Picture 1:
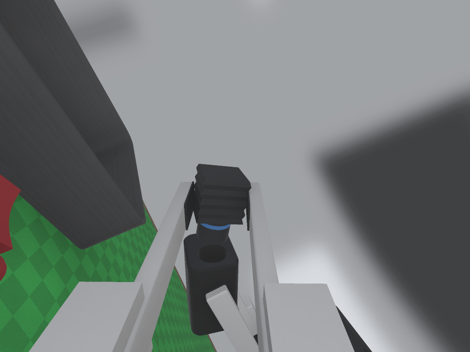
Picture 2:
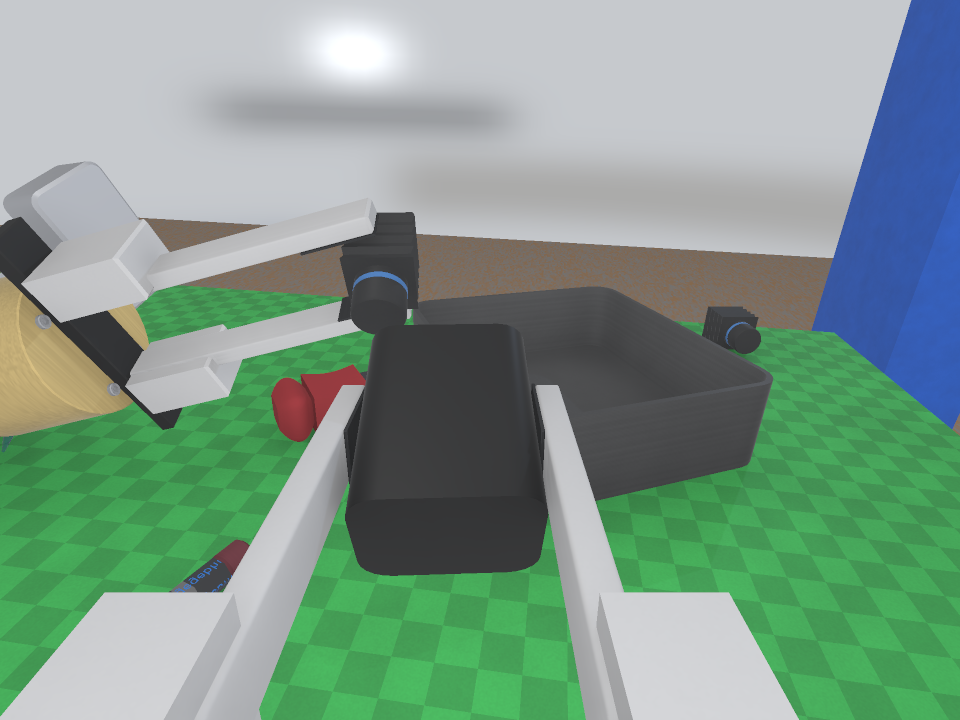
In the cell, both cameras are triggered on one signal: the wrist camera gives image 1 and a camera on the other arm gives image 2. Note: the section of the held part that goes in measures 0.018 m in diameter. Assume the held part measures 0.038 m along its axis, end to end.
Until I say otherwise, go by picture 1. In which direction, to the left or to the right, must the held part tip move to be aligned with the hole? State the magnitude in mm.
right, 0.3 mm

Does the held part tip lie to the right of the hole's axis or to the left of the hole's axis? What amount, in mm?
left, 0.3 mm

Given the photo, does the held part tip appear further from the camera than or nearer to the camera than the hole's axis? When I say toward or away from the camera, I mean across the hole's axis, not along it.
nearer

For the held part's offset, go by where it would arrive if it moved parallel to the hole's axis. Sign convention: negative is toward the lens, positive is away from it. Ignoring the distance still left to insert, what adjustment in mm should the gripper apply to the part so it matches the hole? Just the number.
17.0

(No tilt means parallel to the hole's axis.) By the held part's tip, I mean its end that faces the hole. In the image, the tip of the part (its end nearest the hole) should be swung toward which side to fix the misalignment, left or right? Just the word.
right
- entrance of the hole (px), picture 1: (212, 253)
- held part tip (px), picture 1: (211, 235)
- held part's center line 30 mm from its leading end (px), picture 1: (220, 187)
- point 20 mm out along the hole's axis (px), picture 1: (212, 226)
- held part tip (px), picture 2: (378, 318)
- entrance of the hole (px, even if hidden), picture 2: (428, 363)
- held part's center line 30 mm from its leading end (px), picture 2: (383, 253)
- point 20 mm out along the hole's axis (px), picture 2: (430, 318)
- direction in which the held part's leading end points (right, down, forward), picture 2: [0.05, 0.80, -0.59]
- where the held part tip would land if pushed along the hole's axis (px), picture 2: (370, 372)
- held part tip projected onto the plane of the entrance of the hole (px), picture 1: (212, 271)

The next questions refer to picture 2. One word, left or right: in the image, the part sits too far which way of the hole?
left

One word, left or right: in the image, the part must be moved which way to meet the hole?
right
